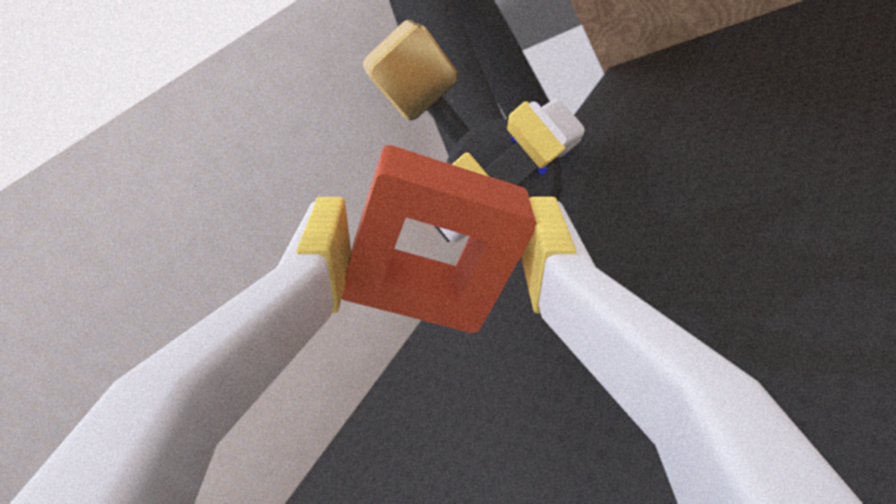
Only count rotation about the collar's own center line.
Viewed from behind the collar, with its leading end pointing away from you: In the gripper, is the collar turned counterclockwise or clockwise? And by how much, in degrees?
Clockwise, 19.4 deg
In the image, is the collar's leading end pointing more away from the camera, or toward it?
Away
